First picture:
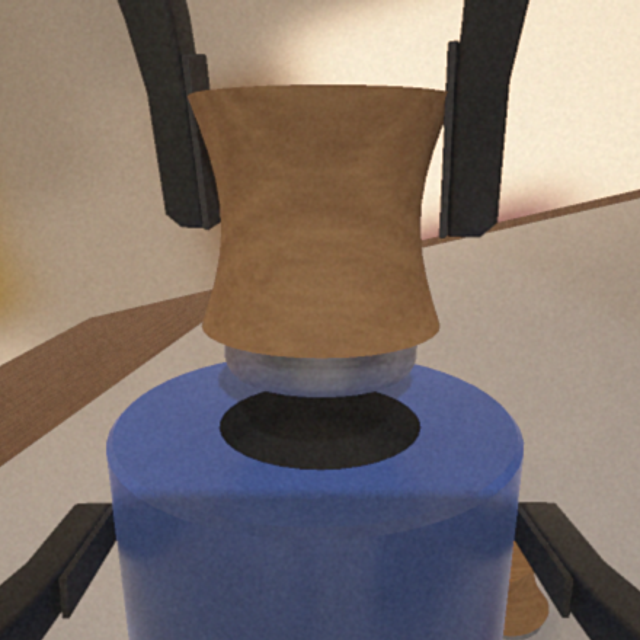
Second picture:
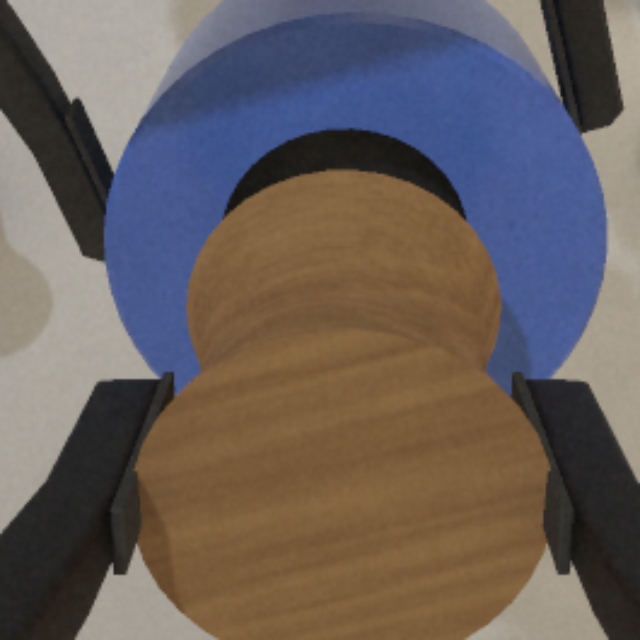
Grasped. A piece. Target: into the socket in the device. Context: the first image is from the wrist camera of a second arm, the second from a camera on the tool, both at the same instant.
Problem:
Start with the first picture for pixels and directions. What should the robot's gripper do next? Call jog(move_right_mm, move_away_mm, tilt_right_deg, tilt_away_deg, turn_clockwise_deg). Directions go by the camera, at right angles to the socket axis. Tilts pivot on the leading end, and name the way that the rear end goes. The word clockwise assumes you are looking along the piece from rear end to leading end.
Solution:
jog(-0.1, -0.2, 0, 0, 0)
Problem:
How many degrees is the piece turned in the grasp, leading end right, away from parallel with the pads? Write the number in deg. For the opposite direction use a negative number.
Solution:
0
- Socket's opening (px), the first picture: [319, 420]
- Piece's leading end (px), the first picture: [320, 362]
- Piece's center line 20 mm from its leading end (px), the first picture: [320, 223]
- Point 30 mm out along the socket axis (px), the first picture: [319, 216]
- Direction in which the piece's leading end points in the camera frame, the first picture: [0.00, 0.95, 0.31]
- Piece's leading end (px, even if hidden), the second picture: [344, 284]
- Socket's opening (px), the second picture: [344, 244]
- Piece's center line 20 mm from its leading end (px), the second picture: [343, 391]
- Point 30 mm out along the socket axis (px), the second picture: [344, 395]
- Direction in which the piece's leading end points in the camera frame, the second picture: [-0.01, -0.34, 0.94]
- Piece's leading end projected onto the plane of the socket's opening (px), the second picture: [344, 246]
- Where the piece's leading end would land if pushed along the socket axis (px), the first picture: [320, 419]
